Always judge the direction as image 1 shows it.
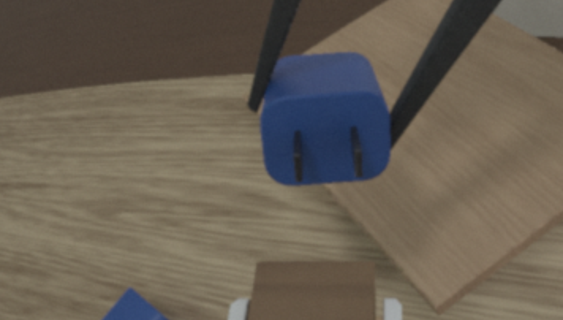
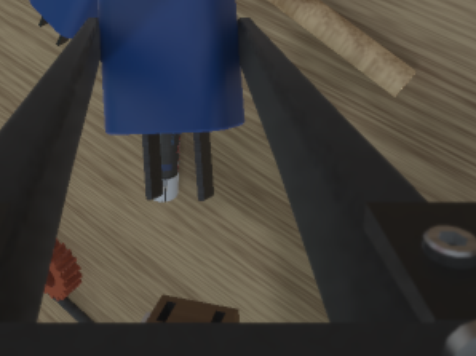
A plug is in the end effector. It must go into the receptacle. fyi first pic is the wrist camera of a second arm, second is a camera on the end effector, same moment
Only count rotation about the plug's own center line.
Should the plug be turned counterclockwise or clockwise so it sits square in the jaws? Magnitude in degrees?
25° clockwise

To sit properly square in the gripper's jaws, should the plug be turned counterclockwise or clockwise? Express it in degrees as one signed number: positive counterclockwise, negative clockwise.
-25
